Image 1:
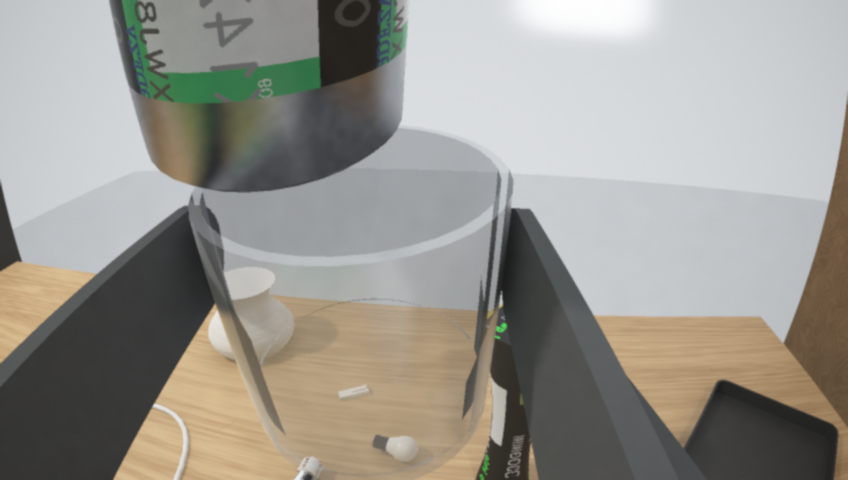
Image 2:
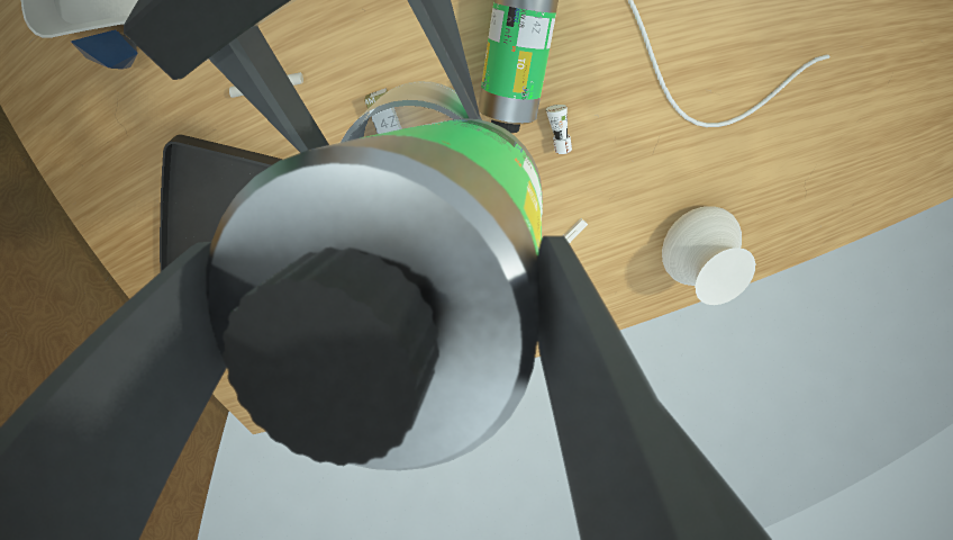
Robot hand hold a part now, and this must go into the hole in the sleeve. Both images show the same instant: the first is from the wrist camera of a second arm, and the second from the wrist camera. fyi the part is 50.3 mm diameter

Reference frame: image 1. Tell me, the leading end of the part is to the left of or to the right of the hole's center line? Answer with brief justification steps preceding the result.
Leading end at x=273, y=119, hole at x=348, y=172
Gap along the axis ≈ 6.6 mm
Pushed straight in, it lands at x=277, y=150
Its miss has a component of 68.2 px to the left
Scale that way ≈ 5.38 px/mm
Offset = 68.2 / 5.38 = 12.7 mm
Answer: Left

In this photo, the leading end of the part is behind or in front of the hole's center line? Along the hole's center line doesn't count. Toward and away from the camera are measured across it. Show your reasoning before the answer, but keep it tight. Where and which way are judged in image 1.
Image 1: leading end at x=273, y=119, hole at x=348, y=172
Image 2: leading end at x=467, y=192, hole at x=410, y=177
Let g be the gap along the axis, d the offset away from image 1's camera, and s the offset to the right in image 1
s ≈ -12.7 mm
In image 1 it looks 11.8 mm out along the axis: 0.92 g + 0.39 d + 0.03 s = 11.8
In image 2 it looks 20.0 mm across the axis (right is positive): 0.87 d - 0.49 s = 20.0
Solving: g = 6.5 mm, d = 15.8 mm
Answer: Behind

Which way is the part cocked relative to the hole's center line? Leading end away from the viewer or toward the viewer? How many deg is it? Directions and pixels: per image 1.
Away, 13°
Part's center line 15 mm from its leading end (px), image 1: x=265, y=47
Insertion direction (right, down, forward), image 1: [0.00, 0.85, 0.53]
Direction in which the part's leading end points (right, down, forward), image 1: [-0.07, 0.72, 0.69]
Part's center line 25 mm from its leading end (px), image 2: x=455, y=207
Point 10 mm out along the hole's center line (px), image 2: x=407, y=187
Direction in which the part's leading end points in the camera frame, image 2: [0.13, -0.32, 0.94]
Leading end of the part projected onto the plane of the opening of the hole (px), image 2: x=467, y=186

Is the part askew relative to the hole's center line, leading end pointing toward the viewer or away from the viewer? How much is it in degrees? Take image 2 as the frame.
Away, 8°

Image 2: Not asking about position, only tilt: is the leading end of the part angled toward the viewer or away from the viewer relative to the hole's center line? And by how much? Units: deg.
Away, 8°
